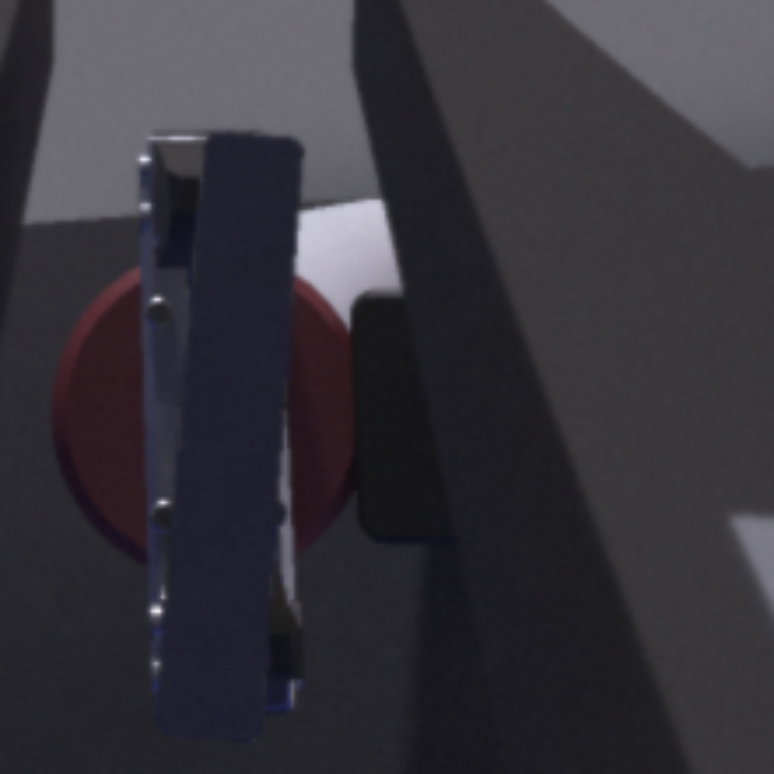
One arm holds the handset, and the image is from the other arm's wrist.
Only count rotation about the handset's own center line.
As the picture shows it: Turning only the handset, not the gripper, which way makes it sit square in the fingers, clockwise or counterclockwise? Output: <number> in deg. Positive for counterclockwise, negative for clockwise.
6.9
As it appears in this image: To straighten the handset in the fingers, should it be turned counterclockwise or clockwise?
Counterclockwise
